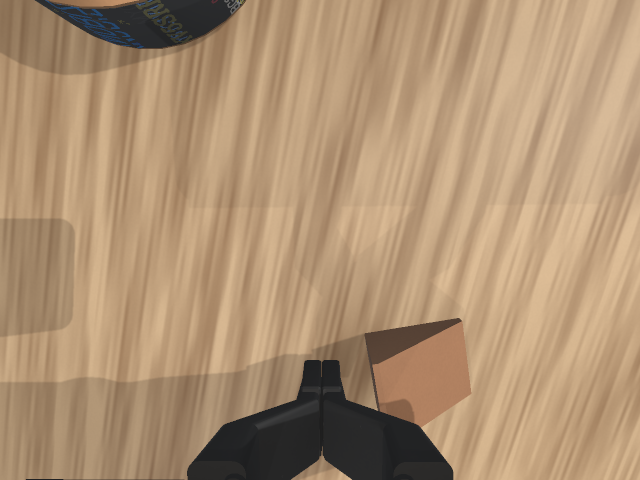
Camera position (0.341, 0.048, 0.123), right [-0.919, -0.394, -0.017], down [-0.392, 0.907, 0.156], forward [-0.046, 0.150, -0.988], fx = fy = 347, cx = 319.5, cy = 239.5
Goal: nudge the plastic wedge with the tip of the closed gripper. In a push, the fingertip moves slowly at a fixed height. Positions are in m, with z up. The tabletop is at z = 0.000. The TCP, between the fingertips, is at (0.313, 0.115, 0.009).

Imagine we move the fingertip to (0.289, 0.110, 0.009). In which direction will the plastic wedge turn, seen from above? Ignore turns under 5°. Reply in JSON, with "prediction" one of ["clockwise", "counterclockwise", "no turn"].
{"prediction": "counterclockwise"}
